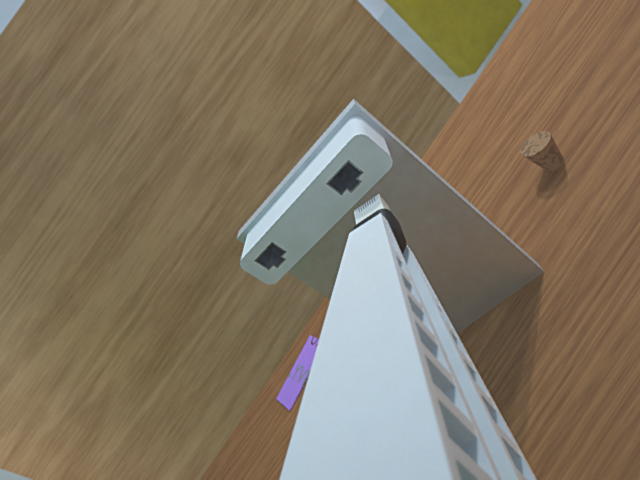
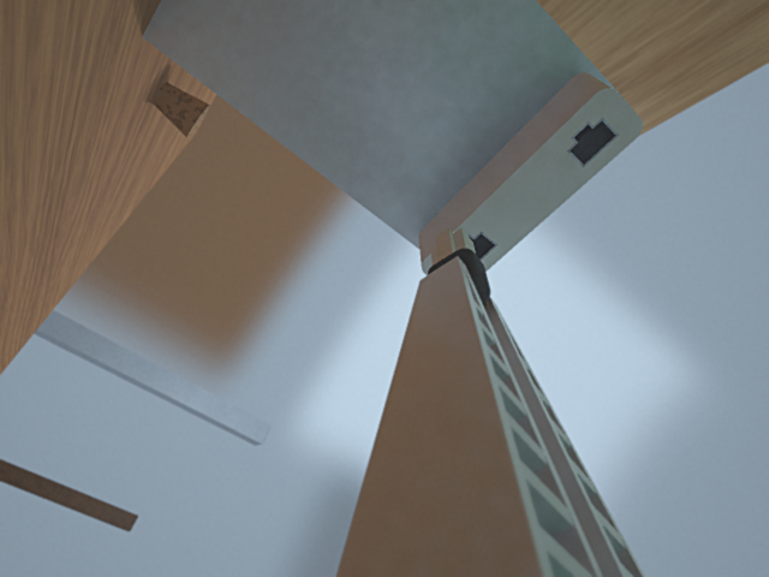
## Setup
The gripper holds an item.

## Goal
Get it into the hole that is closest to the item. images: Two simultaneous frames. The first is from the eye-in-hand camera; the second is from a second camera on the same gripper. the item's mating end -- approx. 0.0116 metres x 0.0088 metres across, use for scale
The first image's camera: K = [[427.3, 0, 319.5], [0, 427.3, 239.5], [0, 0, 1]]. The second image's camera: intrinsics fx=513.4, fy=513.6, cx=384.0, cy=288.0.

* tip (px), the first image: (371, 208)
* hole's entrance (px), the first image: (344, 178)
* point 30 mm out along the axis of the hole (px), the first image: (349, 216)
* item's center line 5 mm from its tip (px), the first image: (372, 214)
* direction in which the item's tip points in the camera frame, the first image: [-0.02, -0.52, 0.85]
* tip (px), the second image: (451, 244)
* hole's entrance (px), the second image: (475, 251)
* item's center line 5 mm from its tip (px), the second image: (452, 252)
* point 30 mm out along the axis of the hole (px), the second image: (490, 302)
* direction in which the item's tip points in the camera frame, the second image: [0.02, -0.58, 0.82]
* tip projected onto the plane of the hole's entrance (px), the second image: (448, 229)
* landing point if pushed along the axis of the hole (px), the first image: (368, 196)
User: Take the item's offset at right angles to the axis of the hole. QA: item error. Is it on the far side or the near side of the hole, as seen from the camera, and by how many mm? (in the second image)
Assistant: Near side, 11 mm
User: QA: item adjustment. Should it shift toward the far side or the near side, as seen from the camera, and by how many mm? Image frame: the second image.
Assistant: Far side, 11 mm
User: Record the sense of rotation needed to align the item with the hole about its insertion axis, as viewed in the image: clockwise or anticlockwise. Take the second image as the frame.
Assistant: anticlockwise
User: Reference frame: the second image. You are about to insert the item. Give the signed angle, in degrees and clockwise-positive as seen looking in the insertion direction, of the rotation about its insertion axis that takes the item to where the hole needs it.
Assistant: -12°
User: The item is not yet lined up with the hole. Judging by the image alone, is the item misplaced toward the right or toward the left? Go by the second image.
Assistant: Toward the left
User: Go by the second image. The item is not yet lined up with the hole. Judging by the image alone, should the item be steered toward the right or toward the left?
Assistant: Toward the right
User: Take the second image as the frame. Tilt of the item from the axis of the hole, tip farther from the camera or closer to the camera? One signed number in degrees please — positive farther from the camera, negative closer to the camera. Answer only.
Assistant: -1
